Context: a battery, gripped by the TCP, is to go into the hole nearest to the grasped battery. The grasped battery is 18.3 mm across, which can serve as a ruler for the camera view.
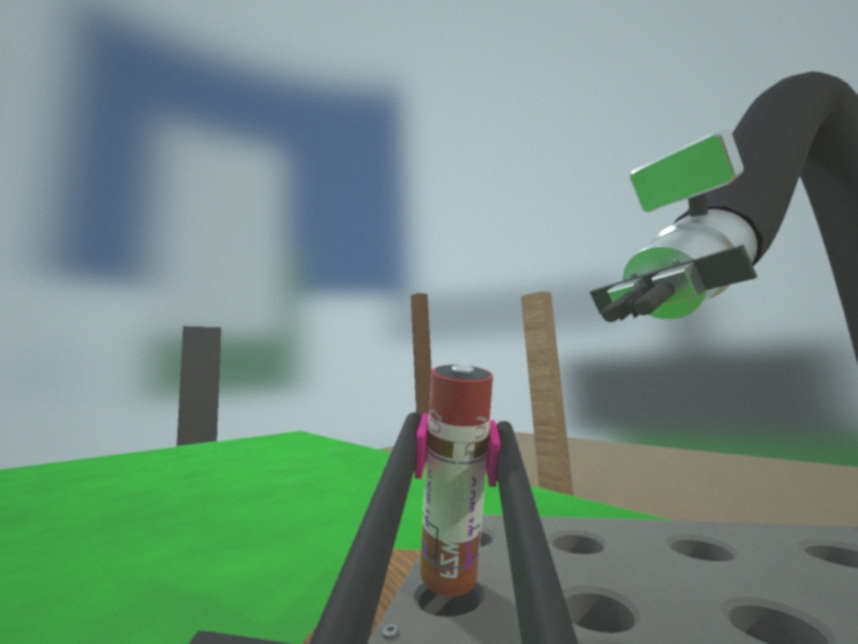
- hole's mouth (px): x=448, y=594
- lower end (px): x=448, y=572
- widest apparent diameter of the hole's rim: 61 px
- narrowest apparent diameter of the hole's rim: 35 px
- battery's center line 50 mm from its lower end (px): x=459, y=420
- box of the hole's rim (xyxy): [418, 577, 479, 613]
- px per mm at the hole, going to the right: 3.3
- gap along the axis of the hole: 4.7 mm
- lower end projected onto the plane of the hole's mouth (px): x=449, y=589

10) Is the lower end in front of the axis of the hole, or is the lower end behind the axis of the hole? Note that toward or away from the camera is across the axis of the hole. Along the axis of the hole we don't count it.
behind

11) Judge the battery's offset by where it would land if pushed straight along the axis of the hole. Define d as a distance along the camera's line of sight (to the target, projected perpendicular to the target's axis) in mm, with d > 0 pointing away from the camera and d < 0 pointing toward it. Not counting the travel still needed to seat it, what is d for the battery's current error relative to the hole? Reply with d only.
2.8

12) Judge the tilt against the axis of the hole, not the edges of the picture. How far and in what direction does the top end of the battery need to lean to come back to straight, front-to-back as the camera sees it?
16° away from the camera

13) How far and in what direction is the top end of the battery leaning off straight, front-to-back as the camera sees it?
16° toward the camera

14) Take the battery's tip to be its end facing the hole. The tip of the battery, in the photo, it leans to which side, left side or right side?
left
